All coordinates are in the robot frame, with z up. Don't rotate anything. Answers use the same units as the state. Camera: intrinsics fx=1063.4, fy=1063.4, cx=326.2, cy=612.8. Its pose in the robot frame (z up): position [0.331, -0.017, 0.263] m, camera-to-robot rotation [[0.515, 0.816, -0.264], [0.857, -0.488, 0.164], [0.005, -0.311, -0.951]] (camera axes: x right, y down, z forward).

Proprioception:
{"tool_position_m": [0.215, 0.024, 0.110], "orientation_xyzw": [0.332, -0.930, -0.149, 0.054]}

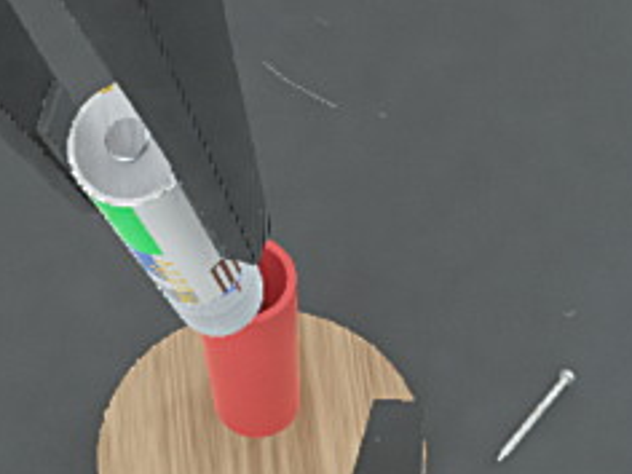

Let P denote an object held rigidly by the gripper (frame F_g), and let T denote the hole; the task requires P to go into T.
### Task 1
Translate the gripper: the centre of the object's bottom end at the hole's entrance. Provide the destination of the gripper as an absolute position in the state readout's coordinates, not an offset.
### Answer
[0.205, 0.035, 0.094]

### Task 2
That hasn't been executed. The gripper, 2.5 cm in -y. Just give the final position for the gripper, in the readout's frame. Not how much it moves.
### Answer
[0.215, -0.001, 0.110]
